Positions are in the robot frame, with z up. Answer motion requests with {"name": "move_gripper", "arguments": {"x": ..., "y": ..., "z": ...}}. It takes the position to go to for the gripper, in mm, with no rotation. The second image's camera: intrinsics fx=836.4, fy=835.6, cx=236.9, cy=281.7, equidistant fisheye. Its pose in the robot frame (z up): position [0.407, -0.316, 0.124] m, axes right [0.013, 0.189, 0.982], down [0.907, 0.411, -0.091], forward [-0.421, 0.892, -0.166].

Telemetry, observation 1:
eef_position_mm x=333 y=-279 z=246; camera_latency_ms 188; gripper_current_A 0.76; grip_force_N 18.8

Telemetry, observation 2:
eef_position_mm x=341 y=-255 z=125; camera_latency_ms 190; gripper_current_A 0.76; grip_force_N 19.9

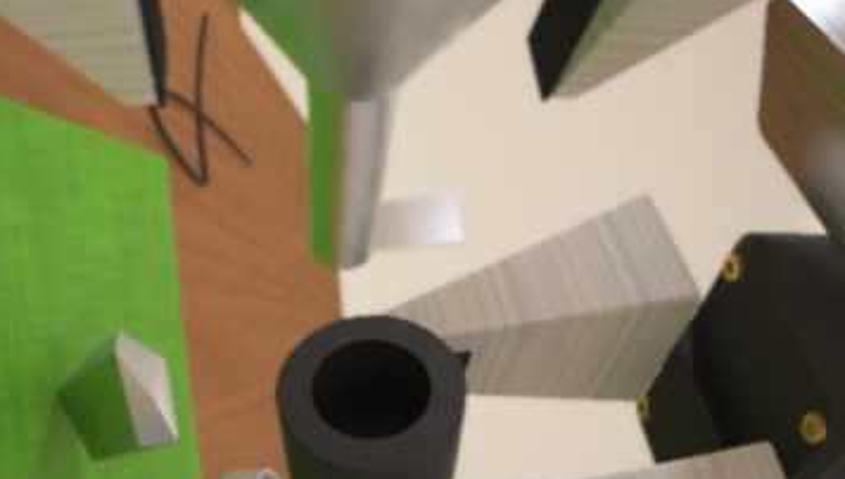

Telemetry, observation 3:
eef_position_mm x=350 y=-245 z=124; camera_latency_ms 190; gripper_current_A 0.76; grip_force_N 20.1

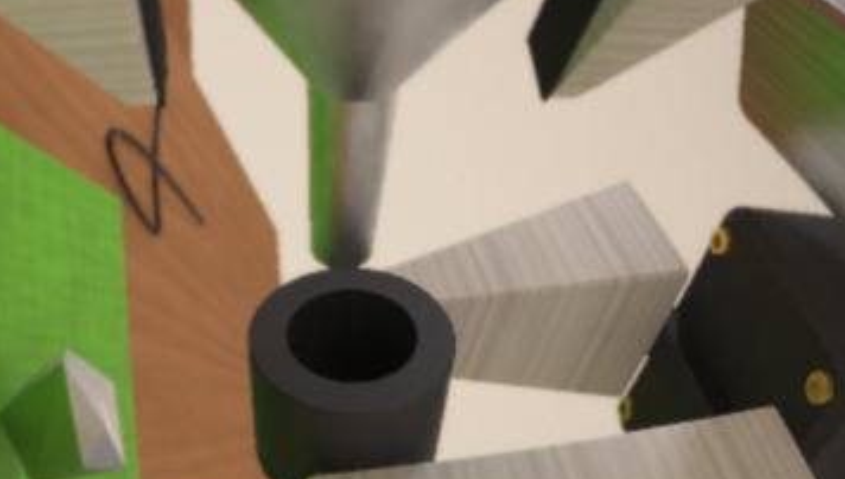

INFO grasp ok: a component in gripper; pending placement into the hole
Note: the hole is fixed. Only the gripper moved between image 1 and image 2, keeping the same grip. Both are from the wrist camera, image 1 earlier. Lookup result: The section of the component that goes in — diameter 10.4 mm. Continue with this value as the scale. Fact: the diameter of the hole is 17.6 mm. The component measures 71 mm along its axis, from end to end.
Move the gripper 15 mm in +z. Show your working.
Now at x=350 y=-245 z=124
Move by x=0 y=0 z=15
x: 350 + 0 = 350
y: -245 + 0 = -245
z: 124 + 15 = 139
So: {"name": "move_gripper", "arguments": {"x": 350, "y": -245, "z": 139}}
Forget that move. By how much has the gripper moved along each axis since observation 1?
x=17 y=34 z=-122
